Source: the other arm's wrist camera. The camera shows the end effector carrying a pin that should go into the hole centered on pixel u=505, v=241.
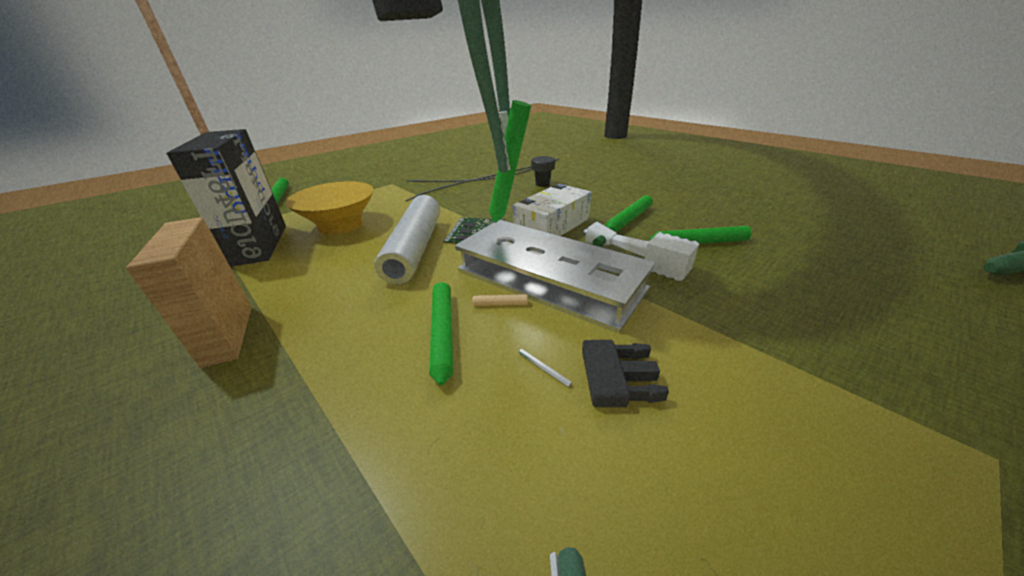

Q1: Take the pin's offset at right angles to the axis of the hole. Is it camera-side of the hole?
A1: No.

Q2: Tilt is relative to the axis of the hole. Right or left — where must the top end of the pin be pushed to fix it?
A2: It must be pushed to the left.

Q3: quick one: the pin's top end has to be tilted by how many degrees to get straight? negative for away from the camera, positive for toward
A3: -2.8°

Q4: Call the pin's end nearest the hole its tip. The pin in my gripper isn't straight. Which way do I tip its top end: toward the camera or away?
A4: Away from the camera.

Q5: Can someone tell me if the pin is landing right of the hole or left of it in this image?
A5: It's landing left of it.
